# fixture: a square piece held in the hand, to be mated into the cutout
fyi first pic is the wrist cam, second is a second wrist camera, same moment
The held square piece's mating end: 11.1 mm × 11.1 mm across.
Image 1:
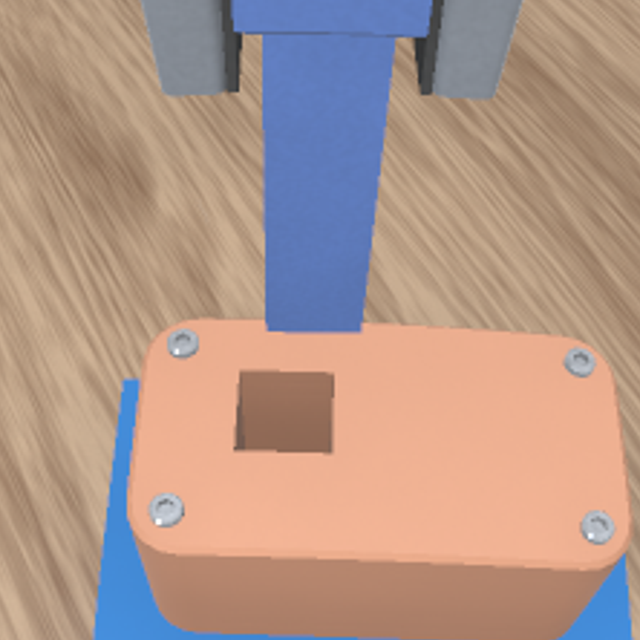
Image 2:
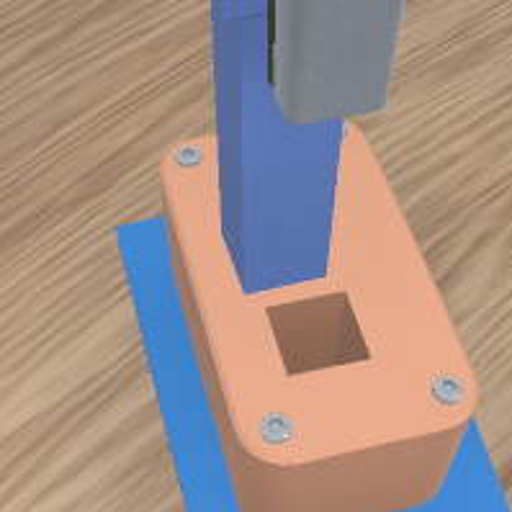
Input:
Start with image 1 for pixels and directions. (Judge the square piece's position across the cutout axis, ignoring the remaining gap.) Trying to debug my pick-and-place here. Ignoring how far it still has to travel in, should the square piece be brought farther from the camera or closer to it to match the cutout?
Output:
Closer
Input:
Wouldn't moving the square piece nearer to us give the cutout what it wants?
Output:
Yes
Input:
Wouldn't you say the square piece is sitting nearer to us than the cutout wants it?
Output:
No
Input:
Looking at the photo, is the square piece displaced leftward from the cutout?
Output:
No
